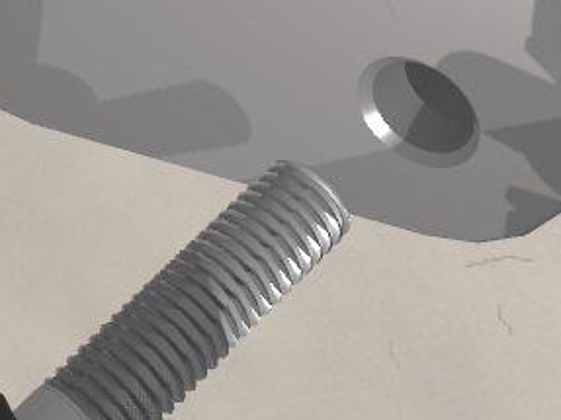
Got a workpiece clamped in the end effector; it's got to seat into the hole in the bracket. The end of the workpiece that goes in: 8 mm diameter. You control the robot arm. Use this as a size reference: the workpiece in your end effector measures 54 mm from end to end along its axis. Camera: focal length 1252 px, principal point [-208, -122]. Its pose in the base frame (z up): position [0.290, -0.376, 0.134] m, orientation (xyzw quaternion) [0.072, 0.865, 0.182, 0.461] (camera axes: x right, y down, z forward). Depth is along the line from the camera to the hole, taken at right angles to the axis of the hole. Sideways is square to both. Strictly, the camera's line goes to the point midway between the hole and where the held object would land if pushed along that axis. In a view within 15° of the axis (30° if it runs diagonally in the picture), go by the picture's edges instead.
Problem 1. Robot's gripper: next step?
Tilt the workpiece's rear end 12° nearer to the camera, pivoting on its tip. Shift the workpiece 1 mm toward the bottom of the picture and 2 mm further from the camera. Then guide it straight in.

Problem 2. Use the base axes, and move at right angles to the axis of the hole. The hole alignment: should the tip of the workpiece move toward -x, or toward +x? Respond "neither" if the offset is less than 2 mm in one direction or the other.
neither

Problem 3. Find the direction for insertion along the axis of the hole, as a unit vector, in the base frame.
[0.00, 0.00, -1.00]

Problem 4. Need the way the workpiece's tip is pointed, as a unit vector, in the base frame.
[-0.12, -0.17, -0.98]

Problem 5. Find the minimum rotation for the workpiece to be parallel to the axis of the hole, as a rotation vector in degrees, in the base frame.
[10, -7, 0]

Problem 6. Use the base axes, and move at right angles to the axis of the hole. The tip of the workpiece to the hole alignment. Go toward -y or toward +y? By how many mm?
2 mm +y

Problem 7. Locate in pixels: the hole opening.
[416, 112]

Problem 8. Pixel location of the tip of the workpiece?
[310, 196]

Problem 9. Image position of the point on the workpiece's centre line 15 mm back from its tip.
[192, 312]

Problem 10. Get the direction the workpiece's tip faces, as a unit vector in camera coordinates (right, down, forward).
[0.77, -0.53, 0.35]

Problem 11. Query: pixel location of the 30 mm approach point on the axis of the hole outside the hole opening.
[219, 292]

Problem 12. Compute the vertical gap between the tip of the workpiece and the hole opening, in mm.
17

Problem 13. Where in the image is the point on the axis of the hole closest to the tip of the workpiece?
[308, 211]

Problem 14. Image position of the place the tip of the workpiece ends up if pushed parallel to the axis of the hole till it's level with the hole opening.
[418, 97]
